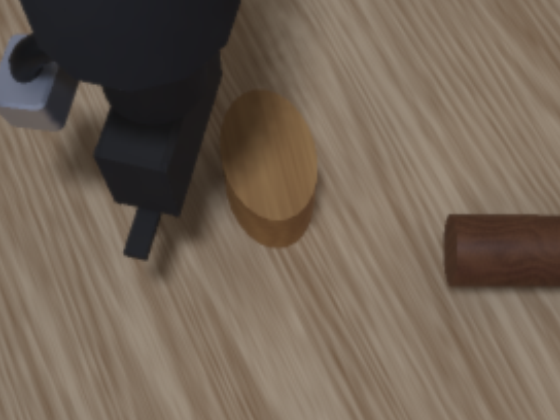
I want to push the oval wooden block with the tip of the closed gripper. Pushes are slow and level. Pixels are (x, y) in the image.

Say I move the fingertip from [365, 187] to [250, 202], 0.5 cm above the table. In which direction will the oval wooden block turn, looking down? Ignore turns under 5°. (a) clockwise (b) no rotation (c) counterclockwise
a
